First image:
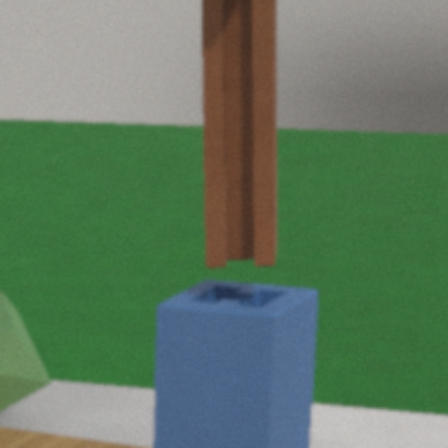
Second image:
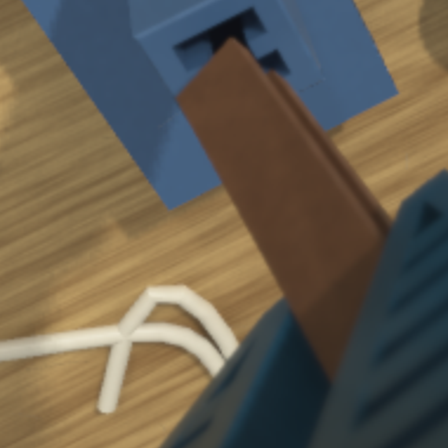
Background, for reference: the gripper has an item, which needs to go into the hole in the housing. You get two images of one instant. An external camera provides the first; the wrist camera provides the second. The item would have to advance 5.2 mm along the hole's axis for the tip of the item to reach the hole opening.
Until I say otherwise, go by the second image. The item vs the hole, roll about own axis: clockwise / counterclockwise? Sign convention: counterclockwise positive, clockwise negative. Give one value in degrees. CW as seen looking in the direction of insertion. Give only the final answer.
+18

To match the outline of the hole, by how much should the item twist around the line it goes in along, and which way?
Clockwise, 18°.

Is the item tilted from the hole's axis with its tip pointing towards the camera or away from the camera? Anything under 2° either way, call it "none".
away

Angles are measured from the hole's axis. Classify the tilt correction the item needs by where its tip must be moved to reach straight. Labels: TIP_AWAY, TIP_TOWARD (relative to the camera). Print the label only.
TIP_TOWARD

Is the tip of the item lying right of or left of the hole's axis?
left

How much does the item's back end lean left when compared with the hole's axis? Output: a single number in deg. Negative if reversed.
-9

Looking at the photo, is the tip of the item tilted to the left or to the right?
To the left.
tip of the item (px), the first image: [241, 256]
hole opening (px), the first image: [238, 296]
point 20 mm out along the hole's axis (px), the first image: [244, 147]
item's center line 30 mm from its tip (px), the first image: [239, 37]
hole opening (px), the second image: [232, 60]
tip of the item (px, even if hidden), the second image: [231, 87]
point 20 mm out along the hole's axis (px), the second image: [256, 157]
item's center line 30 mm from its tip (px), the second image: [320, 224]
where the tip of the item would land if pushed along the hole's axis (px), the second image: [225, 64]
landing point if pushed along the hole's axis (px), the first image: [240, 294]

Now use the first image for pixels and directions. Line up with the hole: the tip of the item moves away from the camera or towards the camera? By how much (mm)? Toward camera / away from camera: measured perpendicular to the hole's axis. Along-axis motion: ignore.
towards, 1 mm
